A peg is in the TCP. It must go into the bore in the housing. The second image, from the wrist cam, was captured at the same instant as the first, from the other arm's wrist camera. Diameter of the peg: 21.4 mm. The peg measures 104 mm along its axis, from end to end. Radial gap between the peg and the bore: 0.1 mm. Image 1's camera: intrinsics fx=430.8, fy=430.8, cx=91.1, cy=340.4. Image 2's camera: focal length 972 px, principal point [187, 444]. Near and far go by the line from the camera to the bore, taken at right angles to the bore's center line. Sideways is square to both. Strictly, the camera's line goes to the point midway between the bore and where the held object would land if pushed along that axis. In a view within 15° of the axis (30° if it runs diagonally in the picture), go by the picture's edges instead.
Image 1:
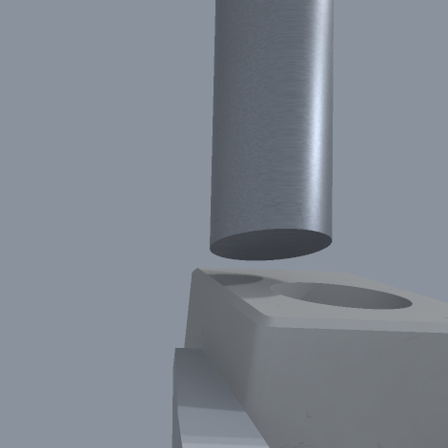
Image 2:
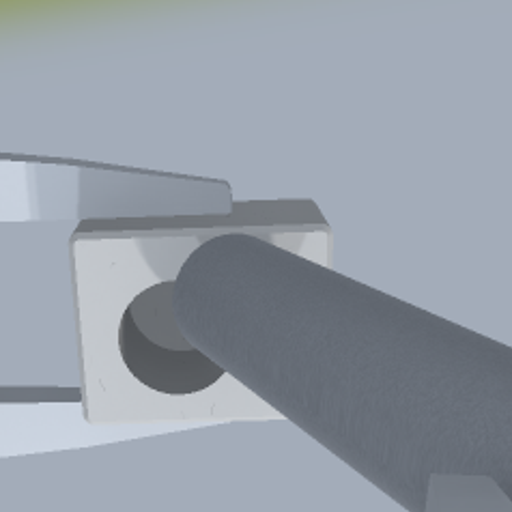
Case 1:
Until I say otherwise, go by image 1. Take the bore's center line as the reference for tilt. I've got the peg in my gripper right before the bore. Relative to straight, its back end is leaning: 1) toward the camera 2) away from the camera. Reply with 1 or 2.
2
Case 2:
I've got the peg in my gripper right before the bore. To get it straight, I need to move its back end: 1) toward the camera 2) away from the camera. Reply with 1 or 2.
1
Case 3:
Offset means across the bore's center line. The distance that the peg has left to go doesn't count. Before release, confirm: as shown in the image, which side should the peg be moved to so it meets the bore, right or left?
Right
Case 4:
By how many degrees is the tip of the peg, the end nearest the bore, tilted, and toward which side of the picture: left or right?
8.8° to the right
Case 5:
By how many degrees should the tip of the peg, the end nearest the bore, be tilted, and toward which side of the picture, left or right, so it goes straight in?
8.8° to the left
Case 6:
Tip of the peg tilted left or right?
Right
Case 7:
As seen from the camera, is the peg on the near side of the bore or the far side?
far
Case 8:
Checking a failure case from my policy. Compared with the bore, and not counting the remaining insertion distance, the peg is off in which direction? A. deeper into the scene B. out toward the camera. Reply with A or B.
A
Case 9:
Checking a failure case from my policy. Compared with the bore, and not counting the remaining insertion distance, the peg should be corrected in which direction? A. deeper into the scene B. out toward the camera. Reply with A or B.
B
